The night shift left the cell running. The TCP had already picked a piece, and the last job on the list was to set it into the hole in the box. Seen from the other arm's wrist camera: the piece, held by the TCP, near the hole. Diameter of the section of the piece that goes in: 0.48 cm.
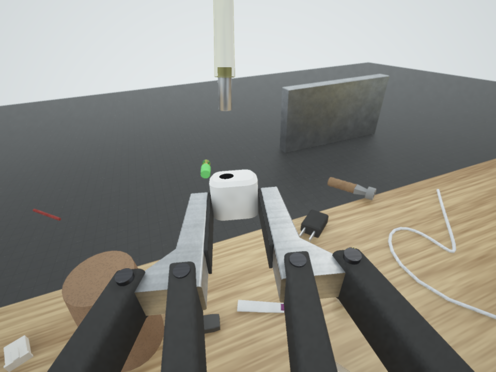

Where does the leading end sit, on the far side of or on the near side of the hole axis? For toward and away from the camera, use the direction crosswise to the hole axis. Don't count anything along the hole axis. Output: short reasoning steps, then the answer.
Leading end at (225,109), hole at (226,176)
Gap along the axis ≈ 24.7 mm
Pushed straight in, it lands at (230,172)
Its miss has a component of 3.6 px to the far side
Scale that way ≈ 0.94 px/mm
Offset = 3.6 / 0.94 = 3.8 mm
=> far side
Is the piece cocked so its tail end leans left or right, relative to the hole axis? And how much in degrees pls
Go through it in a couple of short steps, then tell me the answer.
Leading end at (225,109)
30 mm back along its center line: (223,11)
If it were straight, that would be at (217,11)
The difference has a component of 6.6 px right
At about 3.18 px/mm, that's 6.6 / 3.18 = 2.1 mm
Its tail end leans asin(2.1 / 30) = 4° that way, so its leading end points left
=> 4° right
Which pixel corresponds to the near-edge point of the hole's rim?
(226,178)
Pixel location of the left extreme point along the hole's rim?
(219,176)
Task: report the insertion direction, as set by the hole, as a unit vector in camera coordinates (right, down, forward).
[0.06, 0.90, 0.43]
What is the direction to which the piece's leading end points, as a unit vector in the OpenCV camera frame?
[-0.01, 0.89, 0.46]
